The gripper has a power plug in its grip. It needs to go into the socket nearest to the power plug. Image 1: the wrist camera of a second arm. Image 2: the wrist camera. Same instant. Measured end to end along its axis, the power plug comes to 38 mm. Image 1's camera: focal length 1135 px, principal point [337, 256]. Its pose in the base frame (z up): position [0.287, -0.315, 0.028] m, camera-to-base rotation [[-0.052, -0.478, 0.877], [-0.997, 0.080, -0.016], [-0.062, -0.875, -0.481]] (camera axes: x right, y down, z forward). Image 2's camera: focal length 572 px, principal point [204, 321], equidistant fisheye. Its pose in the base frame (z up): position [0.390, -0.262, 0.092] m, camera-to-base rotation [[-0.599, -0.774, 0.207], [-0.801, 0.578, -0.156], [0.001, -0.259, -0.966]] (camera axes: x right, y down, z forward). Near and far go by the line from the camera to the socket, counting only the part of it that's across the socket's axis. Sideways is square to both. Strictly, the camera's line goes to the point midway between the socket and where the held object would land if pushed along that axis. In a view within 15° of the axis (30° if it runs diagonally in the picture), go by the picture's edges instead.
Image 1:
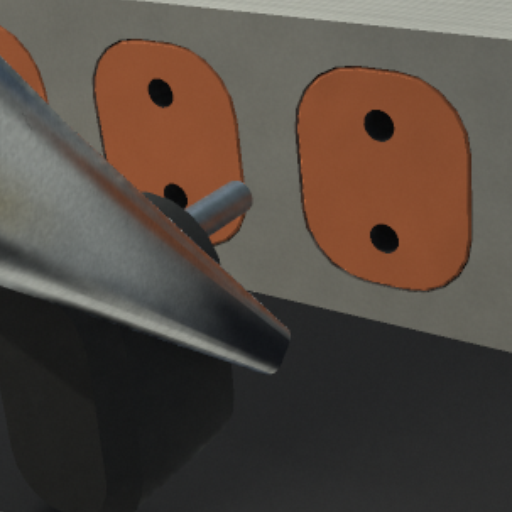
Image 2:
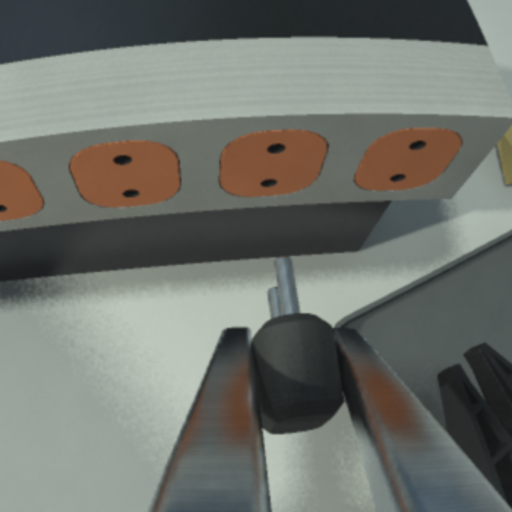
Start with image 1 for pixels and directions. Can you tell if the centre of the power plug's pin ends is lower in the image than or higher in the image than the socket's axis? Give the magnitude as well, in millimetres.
higher, 4.1 mm
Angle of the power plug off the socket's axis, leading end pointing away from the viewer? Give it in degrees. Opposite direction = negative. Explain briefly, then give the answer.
If it were straight, the power plug would be seen about 45° from end-on
It's seen about 42° from end-on
Its tail end leans 45 - 42 = 3° toward the viewer, so its leading end points away from the viewer
So: +3
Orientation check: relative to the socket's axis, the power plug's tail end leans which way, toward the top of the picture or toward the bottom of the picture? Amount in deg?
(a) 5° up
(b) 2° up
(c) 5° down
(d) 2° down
b
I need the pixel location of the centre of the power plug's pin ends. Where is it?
[245, 262]
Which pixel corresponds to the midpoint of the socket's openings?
[381, 183]
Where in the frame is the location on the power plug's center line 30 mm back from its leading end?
[98, 370]
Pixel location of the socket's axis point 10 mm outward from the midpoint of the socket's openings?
[350, 211]
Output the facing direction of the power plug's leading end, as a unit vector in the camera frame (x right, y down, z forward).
[0.48, -0.39, 0.79]
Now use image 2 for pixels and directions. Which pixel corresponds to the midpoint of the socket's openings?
[272, 166]
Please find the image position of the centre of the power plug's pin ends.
[278, 275]
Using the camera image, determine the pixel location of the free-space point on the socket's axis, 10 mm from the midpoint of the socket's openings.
[277, 198]
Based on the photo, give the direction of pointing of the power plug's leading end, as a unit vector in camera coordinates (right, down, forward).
[-0.10, -0.94, 0.32]
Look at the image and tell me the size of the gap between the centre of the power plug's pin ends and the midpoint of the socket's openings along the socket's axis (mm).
33.0 mm
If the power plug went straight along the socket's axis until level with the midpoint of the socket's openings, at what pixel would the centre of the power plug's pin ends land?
[262, 162]
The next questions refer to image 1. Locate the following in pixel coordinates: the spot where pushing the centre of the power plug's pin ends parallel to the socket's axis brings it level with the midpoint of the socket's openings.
[362, 164]
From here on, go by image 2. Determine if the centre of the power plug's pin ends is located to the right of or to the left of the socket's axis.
left
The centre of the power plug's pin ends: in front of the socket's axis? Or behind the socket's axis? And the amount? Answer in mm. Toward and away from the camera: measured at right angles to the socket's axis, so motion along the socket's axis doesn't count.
in front, 3.1 mm
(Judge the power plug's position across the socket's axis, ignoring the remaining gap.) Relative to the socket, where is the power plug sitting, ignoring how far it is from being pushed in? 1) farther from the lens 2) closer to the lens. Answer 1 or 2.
2
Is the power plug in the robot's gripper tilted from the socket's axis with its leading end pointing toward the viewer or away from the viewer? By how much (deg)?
away, 4°
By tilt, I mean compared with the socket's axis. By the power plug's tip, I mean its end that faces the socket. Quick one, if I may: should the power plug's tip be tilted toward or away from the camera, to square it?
Toward
